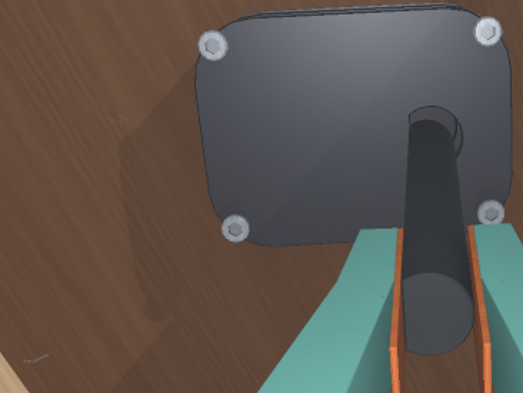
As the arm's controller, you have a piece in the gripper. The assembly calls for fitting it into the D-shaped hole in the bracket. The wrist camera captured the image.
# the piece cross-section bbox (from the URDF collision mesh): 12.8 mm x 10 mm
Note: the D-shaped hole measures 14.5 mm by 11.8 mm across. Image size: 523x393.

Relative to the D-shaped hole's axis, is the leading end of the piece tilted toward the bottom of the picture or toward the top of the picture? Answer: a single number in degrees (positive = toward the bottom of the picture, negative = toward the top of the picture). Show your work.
Leading end at [426, 147]
50 mm back along its center line: [427, 221]
If it were straight, that would be at [444, 200]
The difference has a component of 20.8 px toward the bottom of the picture
At about 5.52 px/mm, that's 20.8 / 5.52 = 3.8 mm
Its back end leans asin(3.8 / 50) = 4° that way, so its leading end points toward the top of the picture
Final answer: -4
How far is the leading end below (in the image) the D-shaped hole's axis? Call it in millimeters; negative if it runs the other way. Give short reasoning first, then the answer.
Leading end at [426, 147], D-shaped hole at [430, 139]
Gap along the axis ≈ 5.0 mm
Pushed straight in, it lands at [425, 143]
Its miss has a component of 4.1 px toward the bottom of the picture
Scale that way ≈ 4.31 px/mm
Offset = 4.1 / 4.31 = 1.0 mm
Final answer: 1.0
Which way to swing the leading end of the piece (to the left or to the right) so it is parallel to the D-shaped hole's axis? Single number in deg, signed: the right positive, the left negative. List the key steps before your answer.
Leading end at [426, 147]
50 mm back along its center line: [427, 221]
If it were straight, that would be at [444, 200]
The difference has a component of 16.4 px to the left
At about 5.65 px/mm, that's 16.4 / 5.65 = 2.9 mm
Its back end leans asin(2.9 / 50) = 3° that way, so its leading end points to the right
Final answer: -3
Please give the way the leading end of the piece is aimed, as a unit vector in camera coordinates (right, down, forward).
[0.00, -0.42, 0.91]
